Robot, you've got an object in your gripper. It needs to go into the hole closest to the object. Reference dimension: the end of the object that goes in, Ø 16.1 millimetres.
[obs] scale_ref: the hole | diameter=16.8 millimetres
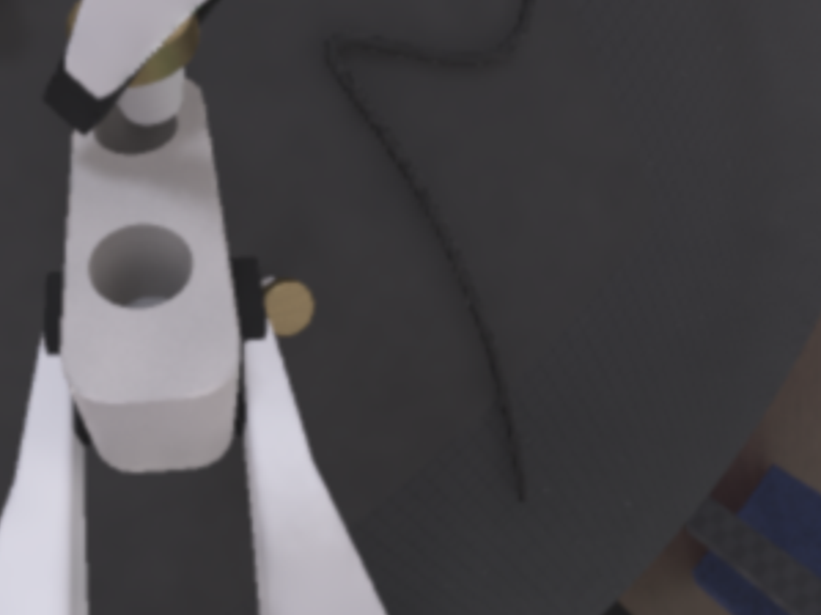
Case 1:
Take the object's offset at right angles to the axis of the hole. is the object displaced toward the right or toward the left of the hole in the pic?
toward the right
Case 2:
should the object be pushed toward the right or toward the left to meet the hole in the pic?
toward the left
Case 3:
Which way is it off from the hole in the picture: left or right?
Right
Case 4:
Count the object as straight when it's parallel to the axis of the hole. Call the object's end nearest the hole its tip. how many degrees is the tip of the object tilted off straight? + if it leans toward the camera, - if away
-7°
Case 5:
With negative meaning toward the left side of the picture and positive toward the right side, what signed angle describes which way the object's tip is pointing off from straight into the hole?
+6°
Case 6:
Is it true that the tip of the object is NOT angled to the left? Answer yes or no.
yes
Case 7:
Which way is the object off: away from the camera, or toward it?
away
